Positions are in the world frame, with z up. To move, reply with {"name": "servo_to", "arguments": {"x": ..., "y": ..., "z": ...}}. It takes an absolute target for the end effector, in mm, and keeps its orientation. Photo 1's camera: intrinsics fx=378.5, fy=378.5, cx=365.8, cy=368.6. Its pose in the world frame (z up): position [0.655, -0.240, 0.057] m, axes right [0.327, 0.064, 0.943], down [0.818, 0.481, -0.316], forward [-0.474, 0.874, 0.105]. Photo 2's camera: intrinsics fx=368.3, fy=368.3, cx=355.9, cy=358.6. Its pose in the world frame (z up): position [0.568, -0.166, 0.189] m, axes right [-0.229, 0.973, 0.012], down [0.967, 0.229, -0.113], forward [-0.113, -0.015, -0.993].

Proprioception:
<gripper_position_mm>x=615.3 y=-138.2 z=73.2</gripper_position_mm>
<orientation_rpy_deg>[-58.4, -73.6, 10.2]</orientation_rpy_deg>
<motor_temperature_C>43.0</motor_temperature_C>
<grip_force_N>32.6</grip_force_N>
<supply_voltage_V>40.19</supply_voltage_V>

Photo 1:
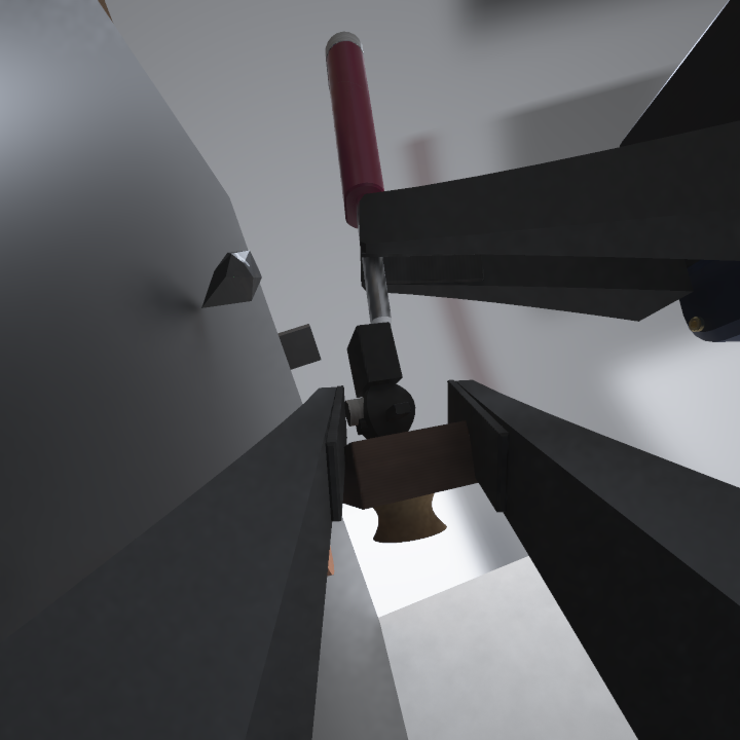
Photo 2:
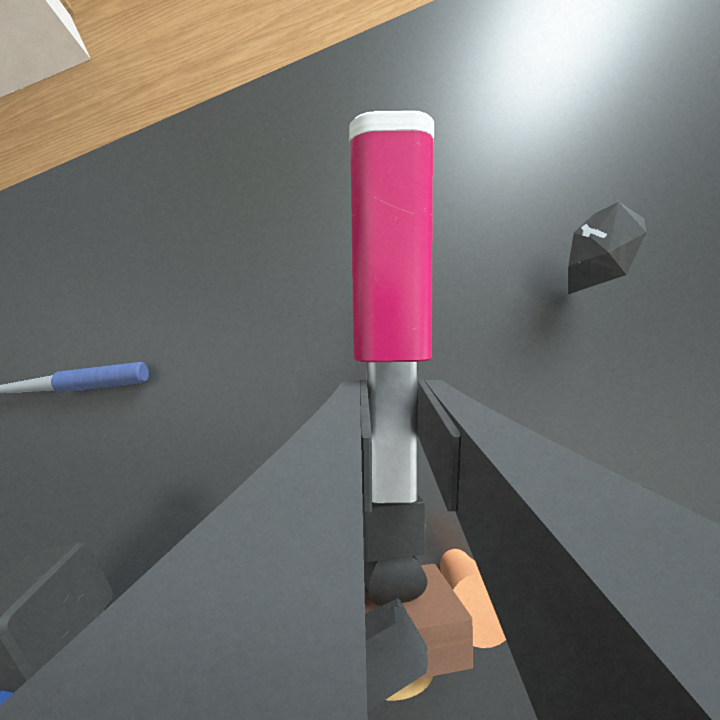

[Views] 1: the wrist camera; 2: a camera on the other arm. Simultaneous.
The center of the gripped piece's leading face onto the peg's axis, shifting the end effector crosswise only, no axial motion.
{"name": "servo_to", "arguments": {"x": 616.3, "y": -138.0, "z": 77.7}}
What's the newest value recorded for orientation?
[-58.4, -73.6, 10.2]
